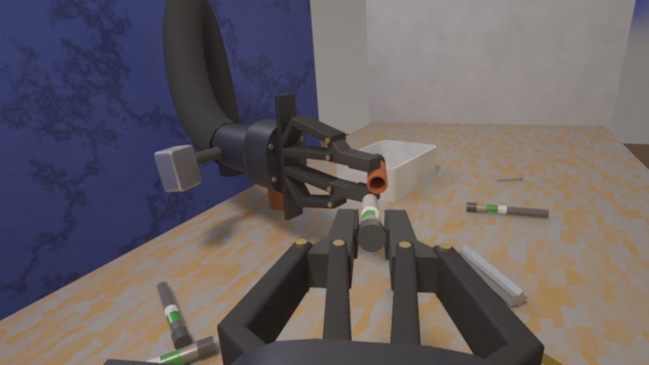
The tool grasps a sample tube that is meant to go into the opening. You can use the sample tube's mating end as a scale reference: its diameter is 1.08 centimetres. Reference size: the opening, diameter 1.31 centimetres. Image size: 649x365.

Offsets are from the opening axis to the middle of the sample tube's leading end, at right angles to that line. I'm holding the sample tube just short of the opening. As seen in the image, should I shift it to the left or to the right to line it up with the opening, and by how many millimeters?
To the right, 5.6 mm
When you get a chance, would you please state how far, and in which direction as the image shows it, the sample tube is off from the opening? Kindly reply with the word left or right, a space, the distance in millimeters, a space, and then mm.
left 5.6 mm
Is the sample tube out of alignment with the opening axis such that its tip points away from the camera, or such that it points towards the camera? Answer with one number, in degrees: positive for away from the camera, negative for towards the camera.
+12
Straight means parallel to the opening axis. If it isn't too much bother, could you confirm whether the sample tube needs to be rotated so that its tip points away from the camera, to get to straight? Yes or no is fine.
No
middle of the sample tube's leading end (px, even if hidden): (370, 201)
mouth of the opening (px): (377, 184)
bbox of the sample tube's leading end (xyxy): [363, 194, 376, 208]
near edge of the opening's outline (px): (377, 176)
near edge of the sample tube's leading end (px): (369, 194)
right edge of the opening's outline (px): (385, 184)
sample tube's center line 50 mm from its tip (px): (370, 217)
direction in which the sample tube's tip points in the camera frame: [0.12, -0.13, 0.98]
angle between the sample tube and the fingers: 12°
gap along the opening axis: 35.0 mm
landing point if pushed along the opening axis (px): (370, 184)
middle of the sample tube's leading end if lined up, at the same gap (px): (377, 201)
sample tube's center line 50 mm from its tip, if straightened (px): (369, 235)
